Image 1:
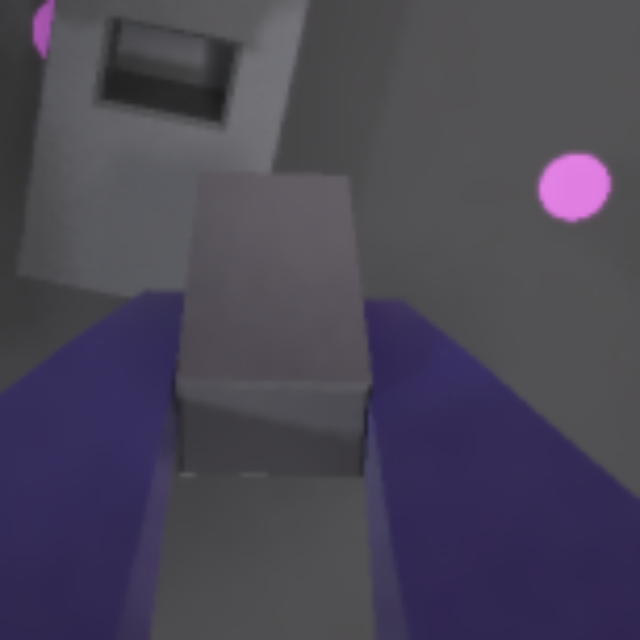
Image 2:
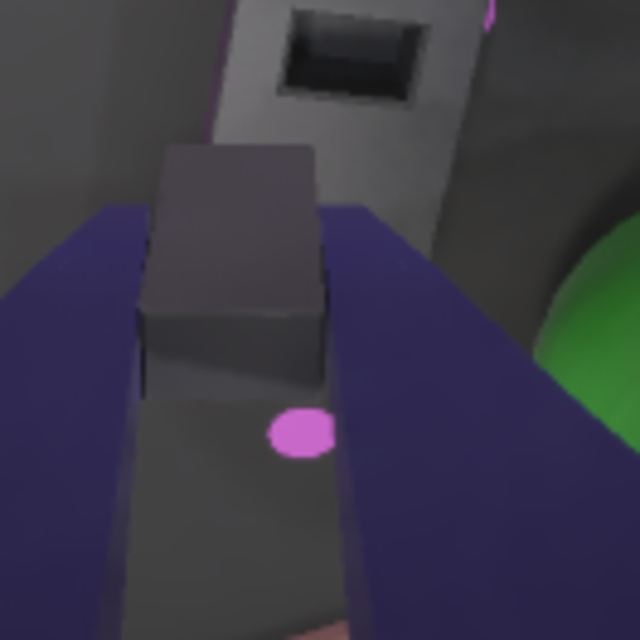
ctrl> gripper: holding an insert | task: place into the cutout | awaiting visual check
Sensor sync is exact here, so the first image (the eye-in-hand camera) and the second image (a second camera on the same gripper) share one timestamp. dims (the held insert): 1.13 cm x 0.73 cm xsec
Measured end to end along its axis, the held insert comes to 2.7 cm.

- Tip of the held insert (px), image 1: (271, 212)
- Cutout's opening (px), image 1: (166, 74)
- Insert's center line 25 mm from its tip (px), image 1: (272, 409)
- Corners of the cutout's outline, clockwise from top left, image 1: (112, 22), (236, 47), (220, 125), (99, 101)
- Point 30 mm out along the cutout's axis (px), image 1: (123, 201)
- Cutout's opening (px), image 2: (353, 60)
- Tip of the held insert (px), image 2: (240, 183)
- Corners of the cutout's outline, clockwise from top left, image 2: (297, 15), (423, 29), (407, 103), (283, 89)
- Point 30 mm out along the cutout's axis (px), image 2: (386, 206)
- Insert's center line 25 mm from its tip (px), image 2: (232, 340)
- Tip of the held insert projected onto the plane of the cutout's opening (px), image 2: (236, 50)
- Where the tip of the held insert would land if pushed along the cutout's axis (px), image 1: (280, 92)
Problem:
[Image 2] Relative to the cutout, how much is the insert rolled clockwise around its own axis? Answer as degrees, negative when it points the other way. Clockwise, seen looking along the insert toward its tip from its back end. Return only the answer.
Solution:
-9.2
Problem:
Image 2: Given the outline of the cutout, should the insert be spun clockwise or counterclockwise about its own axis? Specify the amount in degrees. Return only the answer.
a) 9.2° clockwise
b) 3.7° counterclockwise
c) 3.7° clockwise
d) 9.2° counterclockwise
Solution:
a
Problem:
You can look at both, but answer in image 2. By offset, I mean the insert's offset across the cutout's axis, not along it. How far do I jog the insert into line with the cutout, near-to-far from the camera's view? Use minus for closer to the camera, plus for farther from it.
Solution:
+2.7 mm
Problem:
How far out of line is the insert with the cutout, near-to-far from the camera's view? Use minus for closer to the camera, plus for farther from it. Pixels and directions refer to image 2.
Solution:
-2.7 mm
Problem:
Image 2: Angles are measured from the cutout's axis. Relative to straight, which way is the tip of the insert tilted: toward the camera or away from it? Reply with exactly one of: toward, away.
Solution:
away
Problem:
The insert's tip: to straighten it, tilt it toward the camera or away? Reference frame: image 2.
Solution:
Toward, by 3.6°.
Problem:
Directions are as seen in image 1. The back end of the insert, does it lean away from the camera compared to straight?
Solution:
Yes
